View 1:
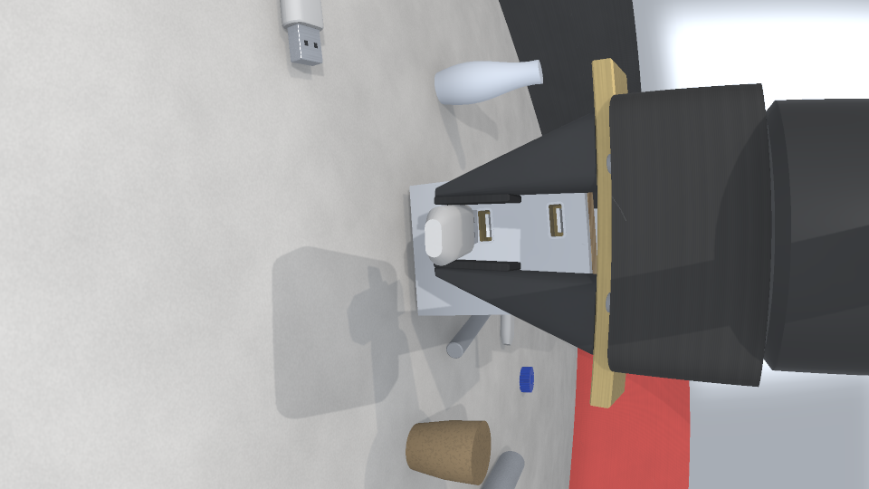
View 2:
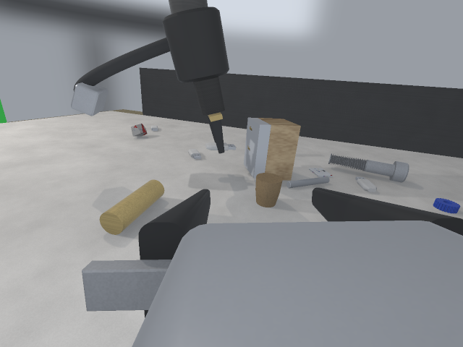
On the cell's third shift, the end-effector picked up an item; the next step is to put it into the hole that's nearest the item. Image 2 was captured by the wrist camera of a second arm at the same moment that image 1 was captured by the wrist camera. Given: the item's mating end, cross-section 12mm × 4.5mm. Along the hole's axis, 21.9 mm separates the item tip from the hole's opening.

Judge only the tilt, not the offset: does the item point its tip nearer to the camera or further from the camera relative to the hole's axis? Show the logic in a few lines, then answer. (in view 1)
Tip at (471, 226)
30 mm back along its center line: (447, 234)
If it were straight, that would be at (441, 225)
The difference has a component of 5.3 px nearer to the camera
At about 3.04 px/mm, that's 5.3 / 3.04 = 1.7 mm
Its rear end leans asin(1.7 / 30) = 3° that way, so its tip points further from the camera
Answer: Further
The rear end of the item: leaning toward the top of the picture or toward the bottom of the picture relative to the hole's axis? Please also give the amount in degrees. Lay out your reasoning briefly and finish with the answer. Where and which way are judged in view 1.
Tip at (471, 226)
30 mm back along its center line: (447, 234)
If it were straight, that would be at (441, 225)
The difference has a component of 8.8 px toward the bottom of the picture
At about 3.26 px/mm, that's 8.8 / 3.26 = 2.7 mm
Its rear end leans asin(2.7 / 30) = 5° that way, so its tip points toward the top of the picture
Answer: Down, 5°
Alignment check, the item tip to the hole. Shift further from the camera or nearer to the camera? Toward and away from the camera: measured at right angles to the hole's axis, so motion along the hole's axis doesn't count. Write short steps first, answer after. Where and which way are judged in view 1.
View 1: tip at (471, 226), hole at (484, 225)
View 2: tip at (234, 147), hole at (248, 148)
Let g be the gap along the axis, d the offset away from view 1's camera, and s the offset downward in view 1
s ≈ 0.4 mm
In view 1 it looks 4.7 mm out along the axis: 0.28 g + 0.96 d = 4.7
In view 2 it looks 20.7 mm out along the axis: 0.96 g + 0.11 d - 0.26 s = 20.7
Solving: g = 21.8 mm, d = -1.5 mm
Answer: Further
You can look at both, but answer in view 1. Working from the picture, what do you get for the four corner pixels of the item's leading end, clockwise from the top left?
(465, 210), (477, 209), (478, 242), (466, 242)
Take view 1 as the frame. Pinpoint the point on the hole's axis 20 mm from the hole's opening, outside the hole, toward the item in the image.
(469, 225)
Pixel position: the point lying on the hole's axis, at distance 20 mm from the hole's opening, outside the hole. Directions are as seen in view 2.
(235, 147)
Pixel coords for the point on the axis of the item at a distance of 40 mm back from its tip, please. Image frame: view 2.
(207, 146)
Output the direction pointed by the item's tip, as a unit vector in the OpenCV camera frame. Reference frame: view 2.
[0.95, -0.01, 0.32]
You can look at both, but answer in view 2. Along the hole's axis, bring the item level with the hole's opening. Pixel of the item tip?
(249, 147)
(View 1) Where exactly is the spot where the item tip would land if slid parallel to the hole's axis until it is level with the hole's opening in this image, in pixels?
(488, 227)
